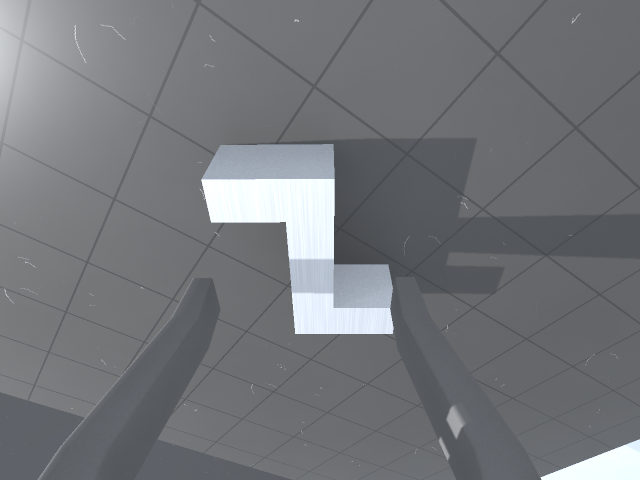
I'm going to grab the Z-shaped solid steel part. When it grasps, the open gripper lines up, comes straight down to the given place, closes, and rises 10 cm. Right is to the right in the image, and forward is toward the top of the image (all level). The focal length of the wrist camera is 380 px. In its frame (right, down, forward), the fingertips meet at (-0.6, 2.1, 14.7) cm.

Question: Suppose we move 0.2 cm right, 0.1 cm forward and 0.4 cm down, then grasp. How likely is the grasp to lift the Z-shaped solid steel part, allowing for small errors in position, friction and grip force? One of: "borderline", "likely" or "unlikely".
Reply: unlikely
